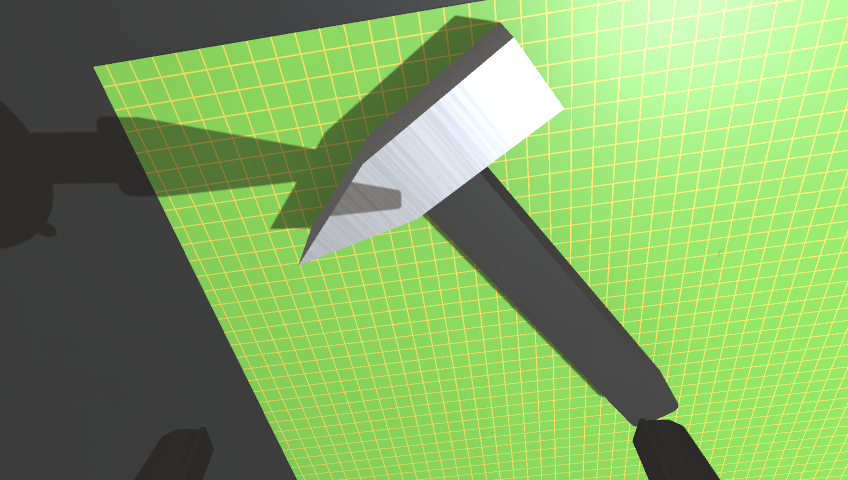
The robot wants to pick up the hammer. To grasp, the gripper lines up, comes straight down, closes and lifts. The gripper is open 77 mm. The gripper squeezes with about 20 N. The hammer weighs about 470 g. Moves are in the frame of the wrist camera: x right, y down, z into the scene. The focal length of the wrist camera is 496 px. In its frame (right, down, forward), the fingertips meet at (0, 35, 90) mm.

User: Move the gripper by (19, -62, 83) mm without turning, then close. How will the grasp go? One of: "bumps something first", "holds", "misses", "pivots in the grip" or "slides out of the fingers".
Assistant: bumps something first
